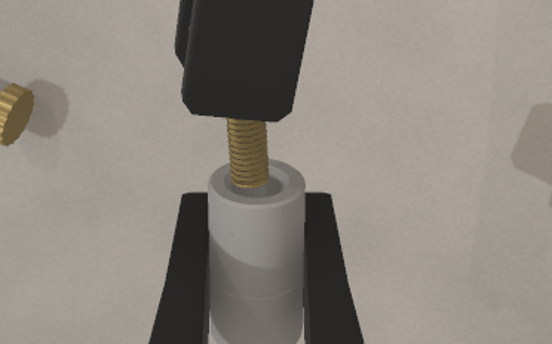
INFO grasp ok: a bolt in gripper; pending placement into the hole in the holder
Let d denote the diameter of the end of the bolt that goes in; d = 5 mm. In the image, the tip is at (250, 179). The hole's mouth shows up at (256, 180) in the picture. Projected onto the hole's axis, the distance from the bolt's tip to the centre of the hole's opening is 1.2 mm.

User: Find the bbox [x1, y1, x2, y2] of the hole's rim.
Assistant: [231, 167, 281, 193]
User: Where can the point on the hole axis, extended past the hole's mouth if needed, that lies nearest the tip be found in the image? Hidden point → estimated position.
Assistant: (256, 172)
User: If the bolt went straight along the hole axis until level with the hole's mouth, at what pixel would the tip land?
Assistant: (250, 187)
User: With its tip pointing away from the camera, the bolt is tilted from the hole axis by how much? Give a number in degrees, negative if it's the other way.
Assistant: -1
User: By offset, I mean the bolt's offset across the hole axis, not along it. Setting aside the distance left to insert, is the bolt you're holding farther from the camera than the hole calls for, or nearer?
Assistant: Nearer
